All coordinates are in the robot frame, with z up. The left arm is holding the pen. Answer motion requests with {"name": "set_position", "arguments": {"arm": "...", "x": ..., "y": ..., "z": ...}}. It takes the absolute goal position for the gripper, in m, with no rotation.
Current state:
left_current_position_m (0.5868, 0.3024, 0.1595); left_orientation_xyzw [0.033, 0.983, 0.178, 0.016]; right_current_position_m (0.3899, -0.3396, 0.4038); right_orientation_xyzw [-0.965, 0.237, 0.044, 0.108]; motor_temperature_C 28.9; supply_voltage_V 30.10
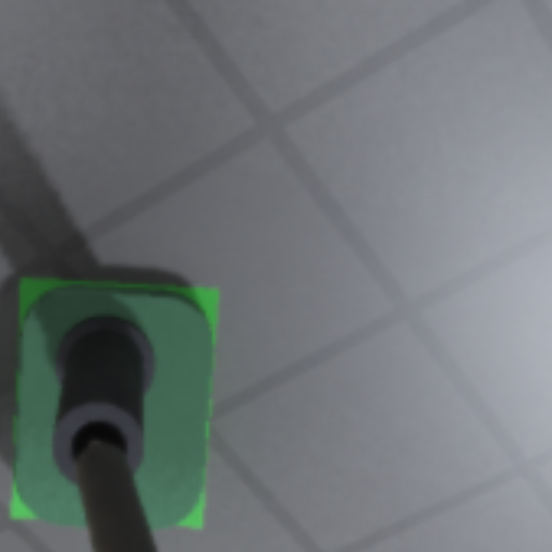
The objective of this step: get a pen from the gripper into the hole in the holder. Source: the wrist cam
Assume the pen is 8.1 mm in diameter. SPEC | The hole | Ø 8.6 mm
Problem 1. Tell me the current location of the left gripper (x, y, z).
(0.5868, 0.3024, 0.1595)
